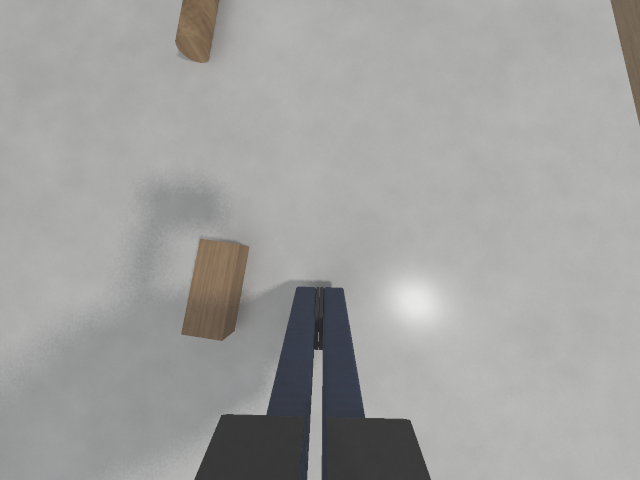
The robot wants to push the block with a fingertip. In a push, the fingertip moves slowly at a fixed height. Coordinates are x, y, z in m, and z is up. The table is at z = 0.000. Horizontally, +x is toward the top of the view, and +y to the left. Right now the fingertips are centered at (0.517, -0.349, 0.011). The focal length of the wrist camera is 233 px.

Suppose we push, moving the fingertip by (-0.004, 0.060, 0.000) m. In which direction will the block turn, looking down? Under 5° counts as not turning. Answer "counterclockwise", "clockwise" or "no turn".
clockwise

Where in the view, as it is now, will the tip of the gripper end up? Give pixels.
(212, 309)

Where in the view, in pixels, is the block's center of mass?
(218, 286)
